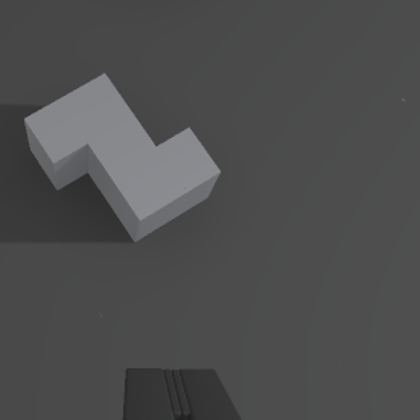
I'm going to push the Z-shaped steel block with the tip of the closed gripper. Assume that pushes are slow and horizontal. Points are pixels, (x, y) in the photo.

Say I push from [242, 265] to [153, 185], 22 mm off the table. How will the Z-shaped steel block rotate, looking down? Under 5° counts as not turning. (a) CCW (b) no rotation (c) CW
b
